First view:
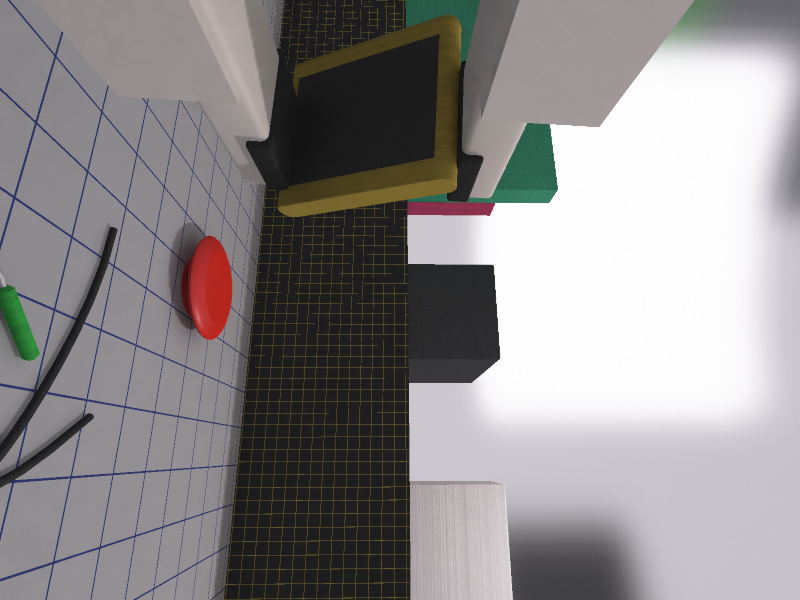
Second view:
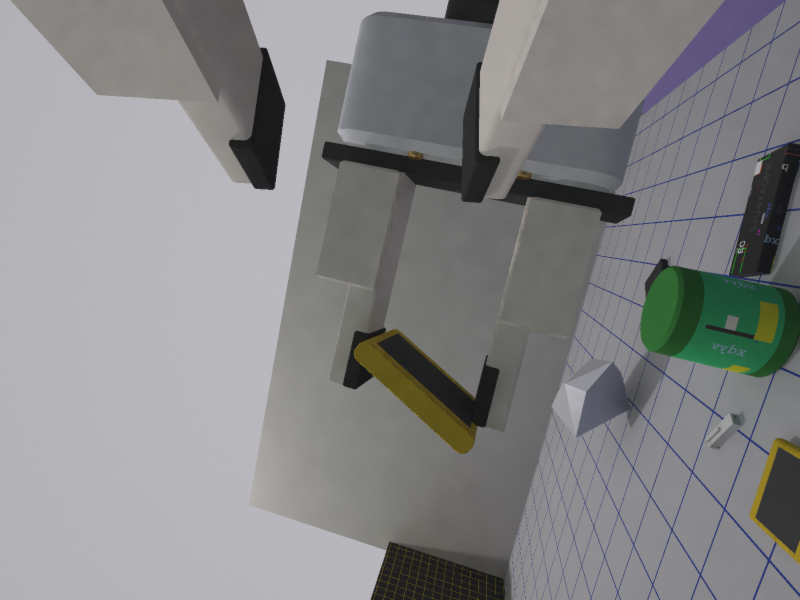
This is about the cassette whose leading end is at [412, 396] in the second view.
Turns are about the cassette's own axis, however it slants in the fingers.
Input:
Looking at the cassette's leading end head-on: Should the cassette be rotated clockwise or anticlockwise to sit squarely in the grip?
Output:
Anticlockwise
